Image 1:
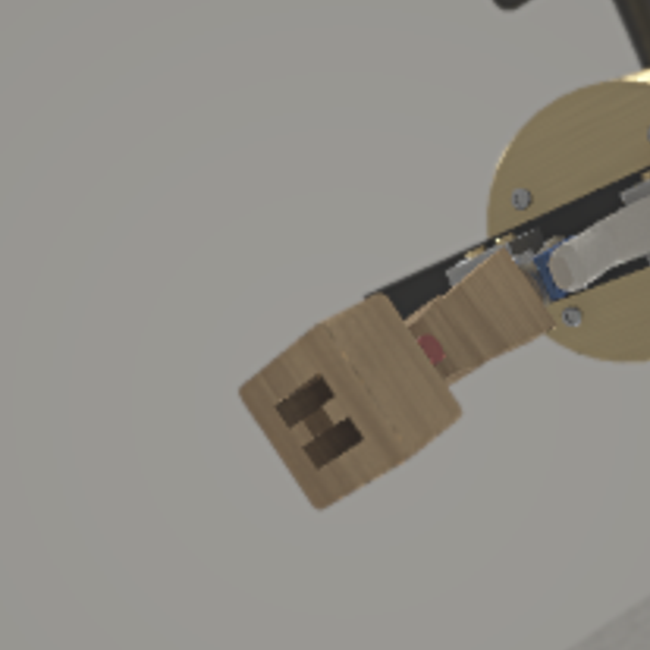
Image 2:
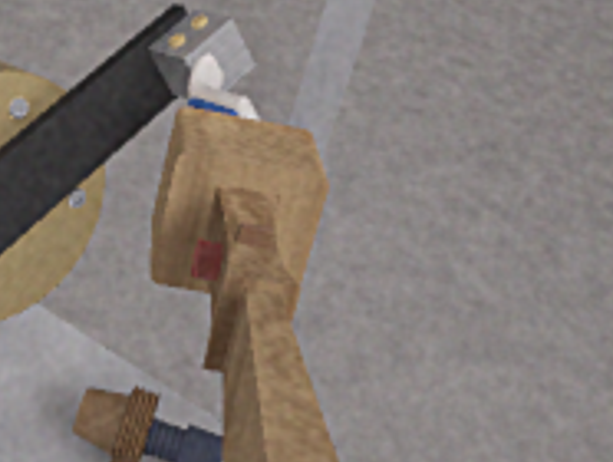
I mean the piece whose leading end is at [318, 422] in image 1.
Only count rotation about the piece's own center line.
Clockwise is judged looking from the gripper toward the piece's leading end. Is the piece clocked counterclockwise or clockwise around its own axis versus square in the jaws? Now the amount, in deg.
Clockwise, 11.6°
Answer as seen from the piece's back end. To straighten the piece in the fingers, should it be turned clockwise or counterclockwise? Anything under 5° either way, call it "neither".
Counterclockwise
